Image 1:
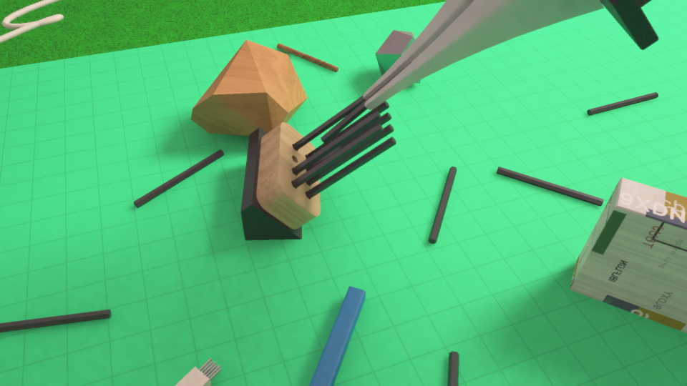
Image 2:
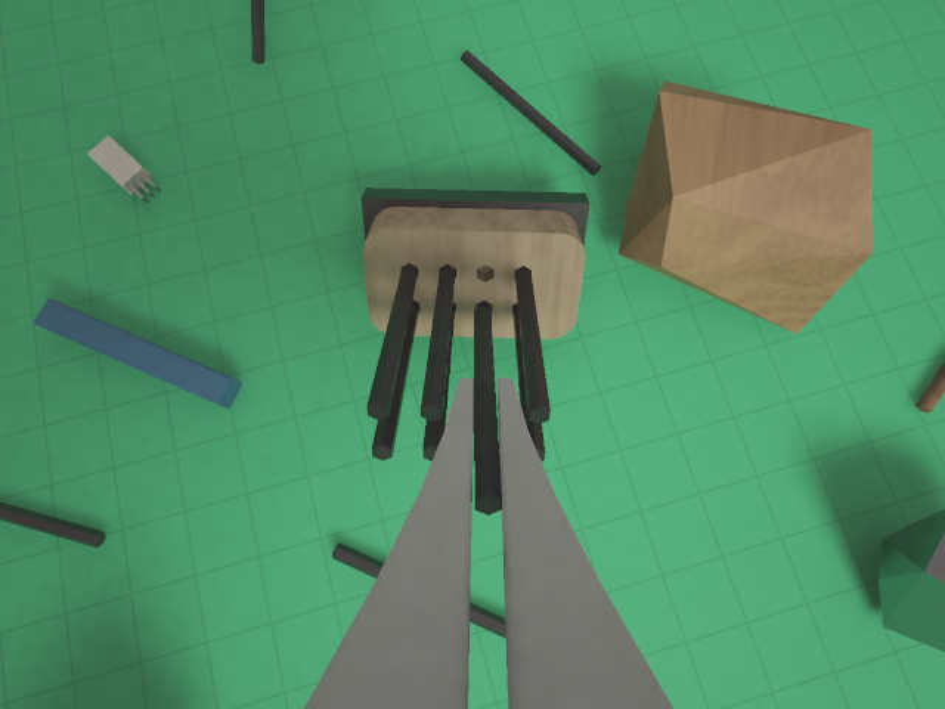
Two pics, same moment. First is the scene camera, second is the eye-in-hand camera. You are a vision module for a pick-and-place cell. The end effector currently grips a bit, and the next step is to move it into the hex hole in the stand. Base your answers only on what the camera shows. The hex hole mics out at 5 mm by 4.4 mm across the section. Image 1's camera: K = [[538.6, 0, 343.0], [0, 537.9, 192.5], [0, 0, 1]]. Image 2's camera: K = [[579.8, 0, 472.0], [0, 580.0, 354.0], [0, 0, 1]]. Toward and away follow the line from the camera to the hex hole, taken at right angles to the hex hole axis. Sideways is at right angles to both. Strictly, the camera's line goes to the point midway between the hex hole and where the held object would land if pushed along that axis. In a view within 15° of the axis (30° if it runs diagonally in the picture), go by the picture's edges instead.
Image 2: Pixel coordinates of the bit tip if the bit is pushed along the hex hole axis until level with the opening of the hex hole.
[482, 273]
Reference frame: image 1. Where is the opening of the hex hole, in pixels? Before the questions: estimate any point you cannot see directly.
[294, 159]
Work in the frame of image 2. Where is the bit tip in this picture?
[482, 313]
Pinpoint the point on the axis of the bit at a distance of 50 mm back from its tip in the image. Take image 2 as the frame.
[486, 458]
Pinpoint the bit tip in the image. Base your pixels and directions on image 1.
[323, 140]
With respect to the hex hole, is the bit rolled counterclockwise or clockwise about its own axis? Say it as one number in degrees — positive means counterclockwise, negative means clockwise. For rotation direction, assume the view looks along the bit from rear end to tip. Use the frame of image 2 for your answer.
2
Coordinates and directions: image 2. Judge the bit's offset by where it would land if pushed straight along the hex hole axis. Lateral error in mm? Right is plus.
-0.7 mm
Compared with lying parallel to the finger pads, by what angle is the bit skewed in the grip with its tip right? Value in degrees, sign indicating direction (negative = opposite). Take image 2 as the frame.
-1
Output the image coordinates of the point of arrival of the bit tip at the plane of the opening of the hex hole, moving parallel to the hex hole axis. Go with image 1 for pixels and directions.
[294, 160]
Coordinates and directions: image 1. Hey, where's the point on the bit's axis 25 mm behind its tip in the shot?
[358, 111]
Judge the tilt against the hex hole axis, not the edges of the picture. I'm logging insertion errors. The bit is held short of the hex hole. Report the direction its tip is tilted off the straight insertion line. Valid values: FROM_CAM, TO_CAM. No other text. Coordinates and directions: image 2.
FROM_CAM
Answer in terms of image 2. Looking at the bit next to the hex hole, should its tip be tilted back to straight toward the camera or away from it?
Its tip should be tilted back toward the camera.
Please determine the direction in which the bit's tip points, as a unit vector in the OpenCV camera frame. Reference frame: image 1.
[-0.71, 0.53, 0.46]
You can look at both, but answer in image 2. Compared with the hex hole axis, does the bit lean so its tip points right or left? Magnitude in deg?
left, 1°
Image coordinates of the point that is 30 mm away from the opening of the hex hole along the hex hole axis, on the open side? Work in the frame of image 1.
[338, 129]
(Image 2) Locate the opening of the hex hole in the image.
[485, 273]
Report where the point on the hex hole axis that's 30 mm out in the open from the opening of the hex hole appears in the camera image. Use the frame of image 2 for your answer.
[485, 338]
